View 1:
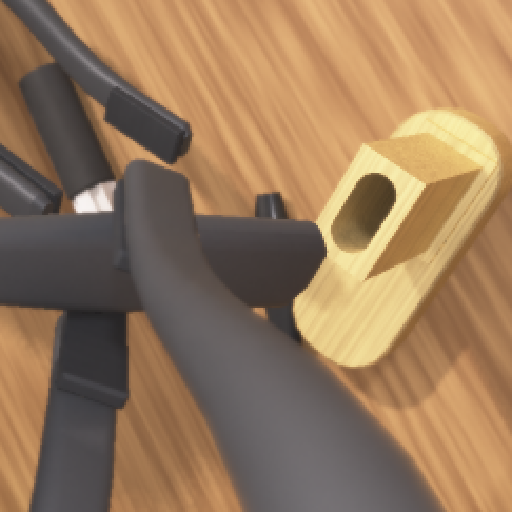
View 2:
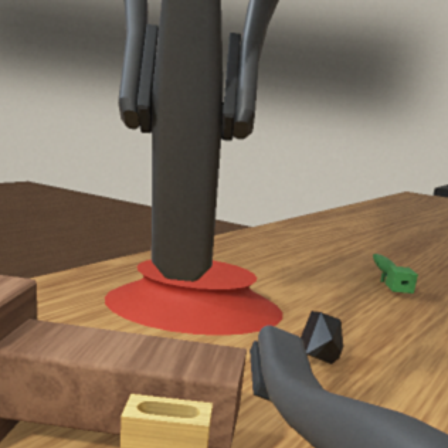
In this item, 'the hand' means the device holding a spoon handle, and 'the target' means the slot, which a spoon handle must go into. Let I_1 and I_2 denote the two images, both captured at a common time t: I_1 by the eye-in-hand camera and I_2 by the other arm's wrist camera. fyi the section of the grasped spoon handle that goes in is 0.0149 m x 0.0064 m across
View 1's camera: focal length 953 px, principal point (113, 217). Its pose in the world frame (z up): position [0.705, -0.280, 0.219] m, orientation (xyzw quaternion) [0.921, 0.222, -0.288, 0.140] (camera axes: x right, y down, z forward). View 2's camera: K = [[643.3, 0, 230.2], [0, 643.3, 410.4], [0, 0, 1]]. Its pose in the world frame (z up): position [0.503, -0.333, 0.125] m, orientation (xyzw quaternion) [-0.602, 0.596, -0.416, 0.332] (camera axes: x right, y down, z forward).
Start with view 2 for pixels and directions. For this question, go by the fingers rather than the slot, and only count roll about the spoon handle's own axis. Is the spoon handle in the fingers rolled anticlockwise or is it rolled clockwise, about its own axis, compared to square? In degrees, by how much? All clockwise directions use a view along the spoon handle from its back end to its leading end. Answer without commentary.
Clockwise, 2 degrees
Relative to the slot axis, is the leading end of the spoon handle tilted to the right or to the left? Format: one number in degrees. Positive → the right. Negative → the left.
2
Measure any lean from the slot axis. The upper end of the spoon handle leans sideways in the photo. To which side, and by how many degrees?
Left, 2°
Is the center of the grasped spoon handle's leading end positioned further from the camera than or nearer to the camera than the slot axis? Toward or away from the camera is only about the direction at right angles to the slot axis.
Further
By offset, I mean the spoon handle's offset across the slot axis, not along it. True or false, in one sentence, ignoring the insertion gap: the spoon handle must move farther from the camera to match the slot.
False, it must not move farther from the camera.
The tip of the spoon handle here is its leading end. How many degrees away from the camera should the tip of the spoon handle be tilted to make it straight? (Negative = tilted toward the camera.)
-16°
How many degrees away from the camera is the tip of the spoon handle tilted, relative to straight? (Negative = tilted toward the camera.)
16°
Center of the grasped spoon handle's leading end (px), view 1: (309, 264)
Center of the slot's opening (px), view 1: (362, 213)
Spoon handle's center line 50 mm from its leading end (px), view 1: (50, 261)
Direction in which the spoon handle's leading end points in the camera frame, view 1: [0.76, 0.04, 0.65]
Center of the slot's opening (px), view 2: (168, 409)
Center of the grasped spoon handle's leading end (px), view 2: (181, 276)
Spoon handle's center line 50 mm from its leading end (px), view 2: (189, 52)
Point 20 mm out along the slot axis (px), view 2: (173, 337)
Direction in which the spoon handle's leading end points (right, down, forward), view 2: [-0.08, 0.74, 0.67]
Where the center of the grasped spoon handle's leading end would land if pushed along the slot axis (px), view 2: (172, 400)
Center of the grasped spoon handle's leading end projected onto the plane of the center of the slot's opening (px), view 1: (388, 233)
